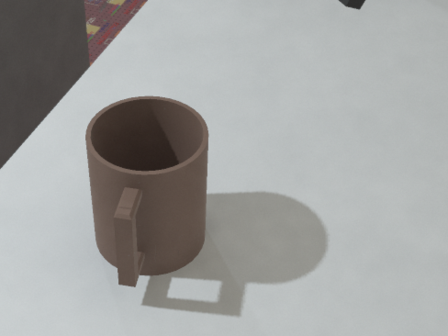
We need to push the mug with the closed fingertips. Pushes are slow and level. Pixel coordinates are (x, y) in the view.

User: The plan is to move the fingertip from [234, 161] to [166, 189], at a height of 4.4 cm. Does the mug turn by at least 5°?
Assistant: No

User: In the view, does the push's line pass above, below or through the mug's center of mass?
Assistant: Through it

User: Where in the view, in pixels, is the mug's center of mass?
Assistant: [147, 199]
